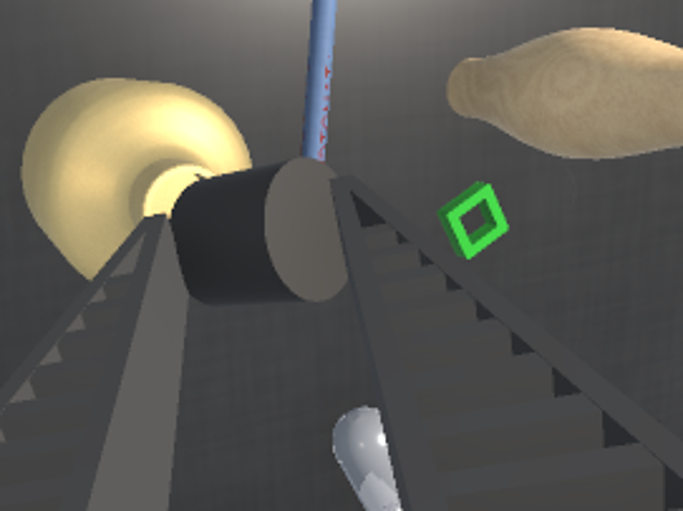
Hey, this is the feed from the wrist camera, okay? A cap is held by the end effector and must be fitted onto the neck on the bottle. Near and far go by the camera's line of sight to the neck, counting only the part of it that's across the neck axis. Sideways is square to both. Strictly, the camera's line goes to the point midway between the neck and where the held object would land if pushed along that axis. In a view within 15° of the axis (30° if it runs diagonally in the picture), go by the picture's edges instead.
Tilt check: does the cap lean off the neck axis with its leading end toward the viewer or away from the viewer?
Toward
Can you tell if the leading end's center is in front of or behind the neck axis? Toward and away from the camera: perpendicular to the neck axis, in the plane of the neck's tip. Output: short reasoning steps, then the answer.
Leading end at (215, 242), neck at (187, 210)
Gap along the axis ≈ 26.0 mm
Pushed straight on, it lands at (176, 219)
Its miss has a component of 4.8 px toward the viewer
Scale that way ≈ 3.95 px/mm
Offset = 4.8 / 3.95 = 1.2 mm
Answer: In front
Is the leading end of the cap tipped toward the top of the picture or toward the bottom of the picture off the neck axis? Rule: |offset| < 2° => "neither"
Down
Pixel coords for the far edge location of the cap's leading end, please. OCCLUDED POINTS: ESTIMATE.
(256, 271)
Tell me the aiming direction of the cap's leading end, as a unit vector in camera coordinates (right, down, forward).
[-0.69, 0.09, 0.72]
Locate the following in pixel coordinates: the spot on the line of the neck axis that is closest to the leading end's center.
(227, 231)
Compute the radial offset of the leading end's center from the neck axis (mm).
3.4 mm
